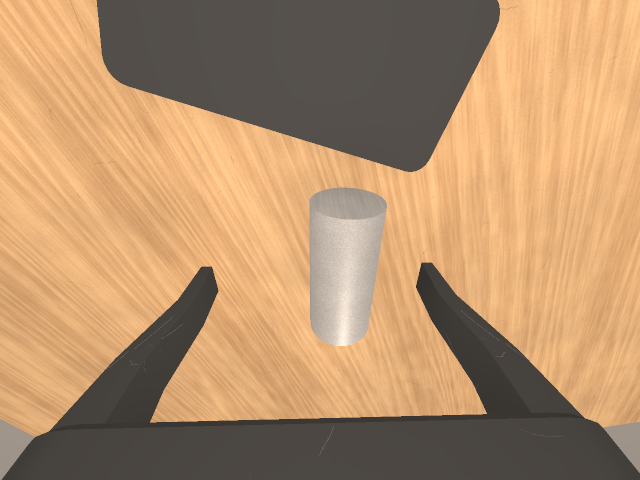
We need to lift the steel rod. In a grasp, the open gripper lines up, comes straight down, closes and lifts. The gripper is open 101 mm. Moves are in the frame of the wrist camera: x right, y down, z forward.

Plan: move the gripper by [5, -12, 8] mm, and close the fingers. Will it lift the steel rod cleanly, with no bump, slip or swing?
Yes.

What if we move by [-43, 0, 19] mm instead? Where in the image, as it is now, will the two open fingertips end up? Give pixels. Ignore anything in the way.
[152, 274] and [330, 271]

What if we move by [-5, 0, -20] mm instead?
[185, 285] and [423, 281]

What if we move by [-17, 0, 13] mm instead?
[192, 275] and [378, 272]

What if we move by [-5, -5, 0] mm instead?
[205, 269] and [408, 265]
